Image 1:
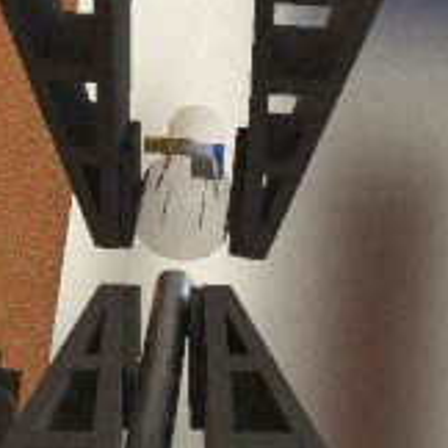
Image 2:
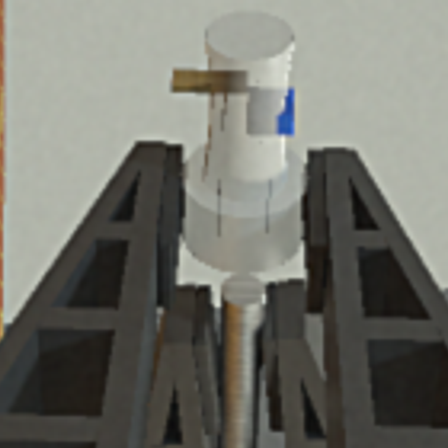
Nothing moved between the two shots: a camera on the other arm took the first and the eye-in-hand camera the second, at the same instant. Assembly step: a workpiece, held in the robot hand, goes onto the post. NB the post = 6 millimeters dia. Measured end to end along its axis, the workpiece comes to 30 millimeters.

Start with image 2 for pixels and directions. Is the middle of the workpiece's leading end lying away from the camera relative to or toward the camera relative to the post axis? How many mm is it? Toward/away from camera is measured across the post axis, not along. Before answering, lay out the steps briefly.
Image 2: leading end at x=242, y=231, post at x=243, y=289
Image 1: leading end at x=181, y=222, post at x=175, y=284
Let g be the gap along the axis, d the offset away from image 2's camera, and s the offset to the right in image 2
s ≈ -0.3 mm
In image 2 it looks 7.2 mm out along the axis: 0.71 g + 0.7 d = 7.2
In image 1 it looks 9.9 mm out along the axis: 0.63 g - 0.77 d + 0.09 s = 9.9
Solving: g = 12.6 mm, d = -2.5 mm
=> Toward, 2.5 mm
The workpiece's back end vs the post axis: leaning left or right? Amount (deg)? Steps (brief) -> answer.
Leading end at x=242, y=231
30 mm back along its center line: x=249, y=36
If it were straight, that would be at x=249, y=36
The difference has a component of 0.0 px right
At about 8.53 px/mm, that's 0.0 / 8.53 = 0.0 mm
Its back end leans asin(0.0 / 30) = 0° that way
=> 0°
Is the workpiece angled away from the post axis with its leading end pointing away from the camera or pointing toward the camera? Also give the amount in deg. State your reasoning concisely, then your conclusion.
Leading end at x=242, y=231
30 mm back along its center line: x=249, y=36
If it were straight, that would be at x=249, y=36
The difference has a component of 0.0 px toward the camera
At about 4.73 px/mm, that's 0.0 / 4.73 = 0.0 mm
Its back end leans asin(0.0 / 30) = 0° that way
=> 0°
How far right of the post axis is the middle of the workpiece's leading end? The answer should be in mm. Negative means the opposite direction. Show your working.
Leading end at x=242, y=231, post at x=243, y=289
Gap along the axis ≈ 12.6 mm
Pushed straight on, it lands at x=240, y=303
Its miss has a component of 2.5 px left
Scale that way ≈ 7.45 px/mm
Offset = 2.5 / 7.45 = 0.3 mm
=> -0.3
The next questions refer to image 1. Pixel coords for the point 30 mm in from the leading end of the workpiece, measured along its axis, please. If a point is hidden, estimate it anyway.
x=197, y=129
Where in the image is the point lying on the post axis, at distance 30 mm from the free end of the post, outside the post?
x=192, y=178
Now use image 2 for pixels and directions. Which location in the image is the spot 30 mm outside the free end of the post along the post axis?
x=249, y=110
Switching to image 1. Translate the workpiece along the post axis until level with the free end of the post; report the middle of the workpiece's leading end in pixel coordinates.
x=173, y=270
